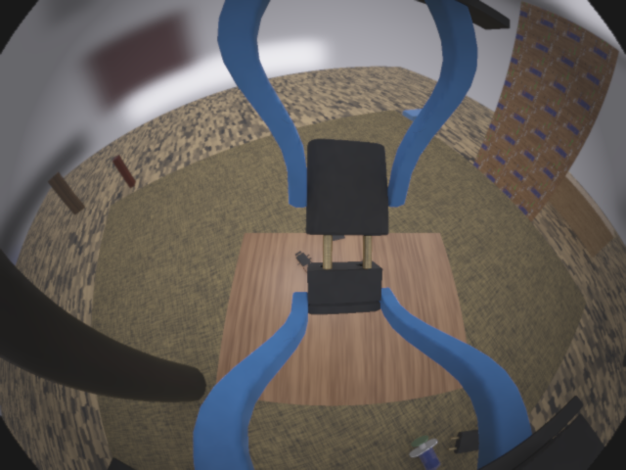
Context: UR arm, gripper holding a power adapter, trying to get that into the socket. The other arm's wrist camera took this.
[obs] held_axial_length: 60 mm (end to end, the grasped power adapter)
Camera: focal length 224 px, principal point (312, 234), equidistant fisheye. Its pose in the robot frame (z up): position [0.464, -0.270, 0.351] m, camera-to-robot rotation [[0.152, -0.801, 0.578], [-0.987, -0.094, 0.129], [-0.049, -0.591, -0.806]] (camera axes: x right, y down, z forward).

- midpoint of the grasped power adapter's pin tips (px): (347, 269)
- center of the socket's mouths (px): (343, 265)
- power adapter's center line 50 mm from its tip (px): (347, 165)
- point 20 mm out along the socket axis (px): (343, 226)
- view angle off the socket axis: 77 degrees
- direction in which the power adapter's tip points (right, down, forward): [-0.01, 1.00, -0.04]

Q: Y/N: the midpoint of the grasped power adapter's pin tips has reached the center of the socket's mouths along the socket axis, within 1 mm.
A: yes
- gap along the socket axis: 0.08 cm
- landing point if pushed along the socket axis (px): (347, 270)

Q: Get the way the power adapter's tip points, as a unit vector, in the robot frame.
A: [-0.83, -0.09, -0.56]

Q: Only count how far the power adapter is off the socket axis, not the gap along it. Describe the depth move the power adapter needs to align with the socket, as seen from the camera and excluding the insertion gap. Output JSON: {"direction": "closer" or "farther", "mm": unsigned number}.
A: {"direction": "farther", "mm": 10.9}

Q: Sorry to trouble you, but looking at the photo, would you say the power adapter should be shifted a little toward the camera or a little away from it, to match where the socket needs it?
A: away

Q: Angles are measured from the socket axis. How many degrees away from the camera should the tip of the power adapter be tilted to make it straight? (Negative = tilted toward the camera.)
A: 8°

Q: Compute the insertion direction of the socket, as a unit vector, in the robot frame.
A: [-0.74, -0.10, -0.67]

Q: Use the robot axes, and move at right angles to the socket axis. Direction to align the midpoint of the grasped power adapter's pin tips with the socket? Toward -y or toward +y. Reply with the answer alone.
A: +y

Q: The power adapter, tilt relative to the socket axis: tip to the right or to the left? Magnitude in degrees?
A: left, 1 degree
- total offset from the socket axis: 1.11 cm
